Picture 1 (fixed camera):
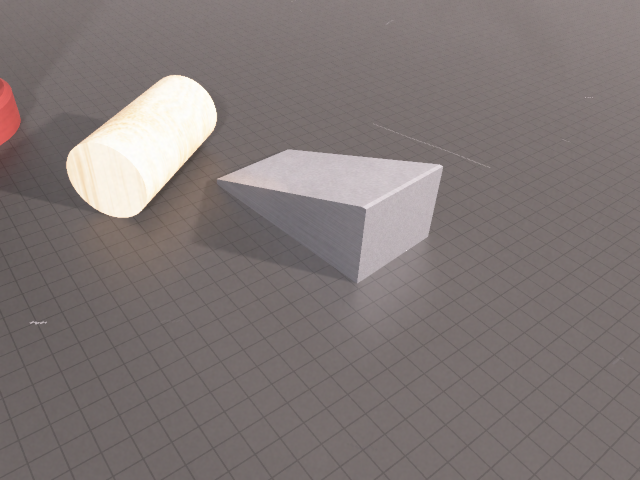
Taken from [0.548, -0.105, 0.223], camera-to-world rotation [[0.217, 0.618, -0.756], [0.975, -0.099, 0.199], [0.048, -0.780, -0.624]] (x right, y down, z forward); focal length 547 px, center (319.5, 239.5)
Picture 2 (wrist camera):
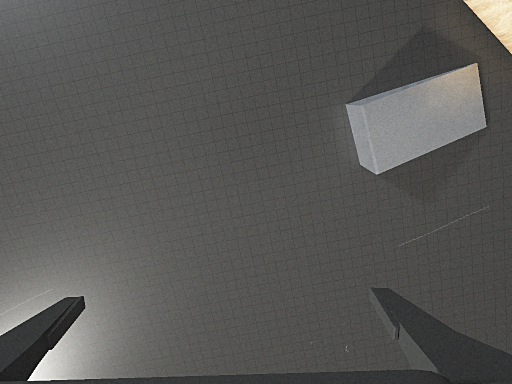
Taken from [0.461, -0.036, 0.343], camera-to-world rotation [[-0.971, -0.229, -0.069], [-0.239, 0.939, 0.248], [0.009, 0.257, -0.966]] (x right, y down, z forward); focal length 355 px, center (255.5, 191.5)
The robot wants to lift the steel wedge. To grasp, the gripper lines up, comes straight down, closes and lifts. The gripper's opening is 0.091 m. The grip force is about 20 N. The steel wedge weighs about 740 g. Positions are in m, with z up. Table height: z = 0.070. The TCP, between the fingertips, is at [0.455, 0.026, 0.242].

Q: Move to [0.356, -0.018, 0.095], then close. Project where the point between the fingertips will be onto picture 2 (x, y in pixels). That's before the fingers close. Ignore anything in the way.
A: [391, 159]

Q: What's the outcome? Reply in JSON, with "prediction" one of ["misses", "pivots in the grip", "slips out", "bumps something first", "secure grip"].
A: {"prediction": "slips out"}

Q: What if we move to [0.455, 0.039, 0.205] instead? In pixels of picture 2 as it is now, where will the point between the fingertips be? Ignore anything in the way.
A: [226, 275]

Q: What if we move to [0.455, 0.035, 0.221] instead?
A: [226, 288]

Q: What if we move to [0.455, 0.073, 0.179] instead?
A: [216, 309]

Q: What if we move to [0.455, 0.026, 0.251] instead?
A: [224, 315]
